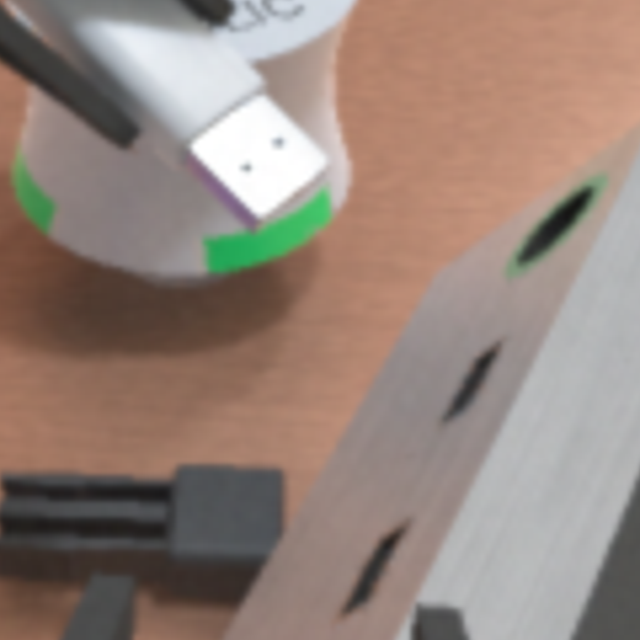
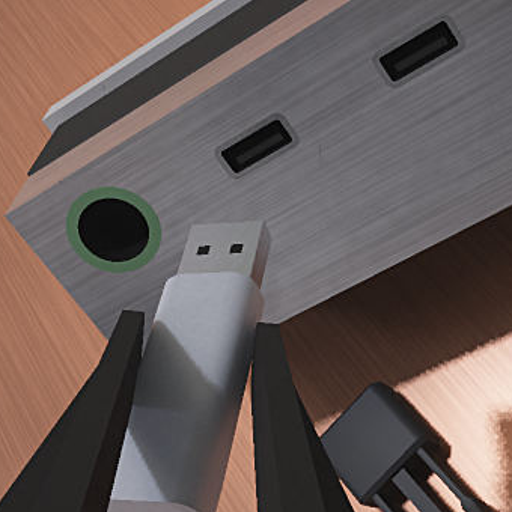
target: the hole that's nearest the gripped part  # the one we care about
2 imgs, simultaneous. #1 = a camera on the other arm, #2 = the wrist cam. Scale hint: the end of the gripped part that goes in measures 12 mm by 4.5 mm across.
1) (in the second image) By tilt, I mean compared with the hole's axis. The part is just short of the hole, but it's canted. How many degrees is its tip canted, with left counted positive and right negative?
-3°
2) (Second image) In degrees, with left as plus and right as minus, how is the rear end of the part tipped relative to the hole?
+3°
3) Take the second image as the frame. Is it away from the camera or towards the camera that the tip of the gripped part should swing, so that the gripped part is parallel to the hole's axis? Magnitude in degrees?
20° away
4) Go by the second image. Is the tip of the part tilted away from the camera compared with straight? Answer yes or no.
no
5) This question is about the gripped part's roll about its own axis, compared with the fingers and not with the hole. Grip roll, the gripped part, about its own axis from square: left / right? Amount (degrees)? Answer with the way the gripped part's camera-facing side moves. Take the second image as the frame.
22° left
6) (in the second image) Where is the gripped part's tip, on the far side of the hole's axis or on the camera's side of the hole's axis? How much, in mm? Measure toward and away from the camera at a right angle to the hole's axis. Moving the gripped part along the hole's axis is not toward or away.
1 mm to the far side
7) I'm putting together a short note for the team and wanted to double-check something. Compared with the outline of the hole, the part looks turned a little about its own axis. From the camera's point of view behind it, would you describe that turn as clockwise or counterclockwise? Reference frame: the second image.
Clockwise
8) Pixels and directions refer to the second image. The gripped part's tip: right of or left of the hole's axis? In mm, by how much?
1 mm left
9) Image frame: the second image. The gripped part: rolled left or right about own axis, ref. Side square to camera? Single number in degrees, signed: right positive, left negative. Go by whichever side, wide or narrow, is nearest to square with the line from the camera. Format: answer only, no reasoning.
-28
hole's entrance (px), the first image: [473, 381]
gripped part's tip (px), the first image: [292, 198]
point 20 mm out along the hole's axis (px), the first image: [352, 268]
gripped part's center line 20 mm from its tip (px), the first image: [176, 82]
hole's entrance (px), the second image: [256, 146]
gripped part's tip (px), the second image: [232, 231]
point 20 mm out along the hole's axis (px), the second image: [246, 196]
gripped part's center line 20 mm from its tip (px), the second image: [203, 335]
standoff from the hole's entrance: 31 mm
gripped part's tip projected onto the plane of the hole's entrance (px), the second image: [248, 150]
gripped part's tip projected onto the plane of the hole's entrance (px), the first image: [478, 373]
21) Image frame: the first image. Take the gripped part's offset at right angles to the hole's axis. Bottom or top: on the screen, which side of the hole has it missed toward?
top
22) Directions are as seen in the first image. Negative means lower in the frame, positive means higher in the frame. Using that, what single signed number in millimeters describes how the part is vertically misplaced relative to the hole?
+1 mm
